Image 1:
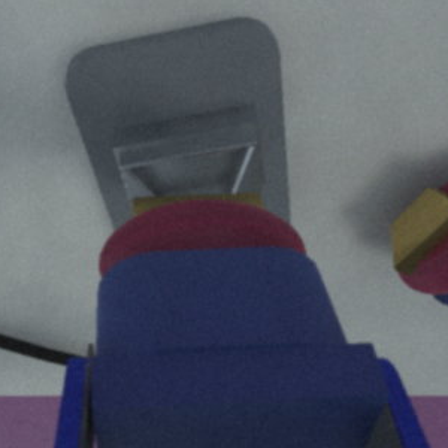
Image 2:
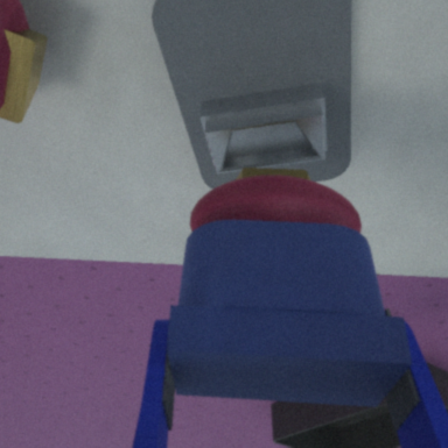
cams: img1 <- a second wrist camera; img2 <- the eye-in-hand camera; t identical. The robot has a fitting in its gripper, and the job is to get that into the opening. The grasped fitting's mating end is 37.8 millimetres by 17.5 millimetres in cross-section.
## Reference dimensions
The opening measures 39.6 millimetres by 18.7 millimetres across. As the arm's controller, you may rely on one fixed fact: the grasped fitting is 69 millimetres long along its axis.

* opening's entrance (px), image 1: [193, 181]
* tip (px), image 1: [194, 215]
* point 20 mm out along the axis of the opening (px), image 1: [198, 224]
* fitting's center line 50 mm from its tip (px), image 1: [220, 359]
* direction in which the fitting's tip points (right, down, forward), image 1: [-0.06, -0.60, 0.80]
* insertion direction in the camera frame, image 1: [-0.03, -0.63, 0.78]
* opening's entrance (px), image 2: [266, 146]
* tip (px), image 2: [272, 184]
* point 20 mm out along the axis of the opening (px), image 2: [269, 181]
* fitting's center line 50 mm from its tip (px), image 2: [278, 310]
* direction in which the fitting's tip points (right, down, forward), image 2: [0.06, -0.71, 0.70]
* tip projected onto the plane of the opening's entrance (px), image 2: [269, 151]
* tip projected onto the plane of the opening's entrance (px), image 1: [189, 175]

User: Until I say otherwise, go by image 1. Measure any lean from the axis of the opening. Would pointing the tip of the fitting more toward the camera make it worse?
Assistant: No

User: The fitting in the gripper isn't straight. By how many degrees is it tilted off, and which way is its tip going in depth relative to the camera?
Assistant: 2°, tip away from the camera

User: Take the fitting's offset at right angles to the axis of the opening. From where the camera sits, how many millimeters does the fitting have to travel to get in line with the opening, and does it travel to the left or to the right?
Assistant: 1.0 mm, to the right

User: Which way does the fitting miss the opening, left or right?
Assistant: left

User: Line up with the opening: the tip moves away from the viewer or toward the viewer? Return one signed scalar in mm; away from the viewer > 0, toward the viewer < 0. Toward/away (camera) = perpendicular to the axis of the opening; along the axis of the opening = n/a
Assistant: 2.6

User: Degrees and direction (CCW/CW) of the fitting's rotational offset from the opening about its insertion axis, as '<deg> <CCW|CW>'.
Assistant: 12 CW

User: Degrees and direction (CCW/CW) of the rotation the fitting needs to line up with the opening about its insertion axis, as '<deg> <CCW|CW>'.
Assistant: 12 CCW

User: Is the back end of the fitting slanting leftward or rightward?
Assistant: It slants rightward.
